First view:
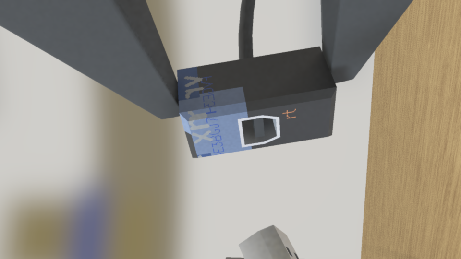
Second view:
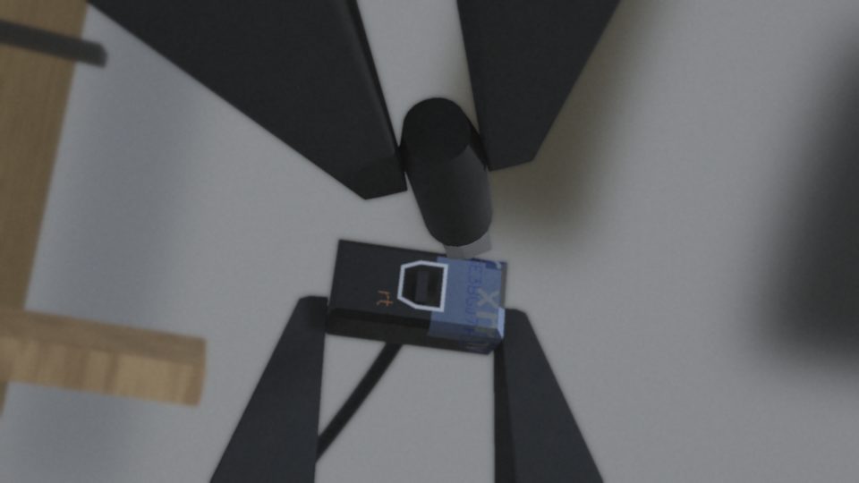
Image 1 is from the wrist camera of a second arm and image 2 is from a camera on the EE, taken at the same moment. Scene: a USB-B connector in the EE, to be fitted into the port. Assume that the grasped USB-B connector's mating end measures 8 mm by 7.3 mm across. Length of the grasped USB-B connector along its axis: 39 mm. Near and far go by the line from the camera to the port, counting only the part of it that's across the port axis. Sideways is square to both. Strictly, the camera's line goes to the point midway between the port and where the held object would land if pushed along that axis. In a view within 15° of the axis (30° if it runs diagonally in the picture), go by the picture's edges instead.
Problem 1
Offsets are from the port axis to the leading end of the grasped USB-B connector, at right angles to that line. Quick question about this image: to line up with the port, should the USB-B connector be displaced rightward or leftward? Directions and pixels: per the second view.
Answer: It should be displaced leftward.

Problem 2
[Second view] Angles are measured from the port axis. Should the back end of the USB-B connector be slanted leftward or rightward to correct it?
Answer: It should be slanted rightward.

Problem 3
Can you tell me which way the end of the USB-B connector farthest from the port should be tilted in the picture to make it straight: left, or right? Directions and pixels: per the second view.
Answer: Right

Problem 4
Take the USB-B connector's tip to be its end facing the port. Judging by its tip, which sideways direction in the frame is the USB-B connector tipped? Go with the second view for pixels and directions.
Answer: Right

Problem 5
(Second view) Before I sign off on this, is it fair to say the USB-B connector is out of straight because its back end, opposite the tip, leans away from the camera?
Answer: No

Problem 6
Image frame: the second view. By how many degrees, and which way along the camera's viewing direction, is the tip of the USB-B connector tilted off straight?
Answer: 7.0° away from the camera

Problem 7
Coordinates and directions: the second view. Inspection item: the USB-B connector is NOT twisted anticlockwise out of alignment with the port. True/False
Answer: False
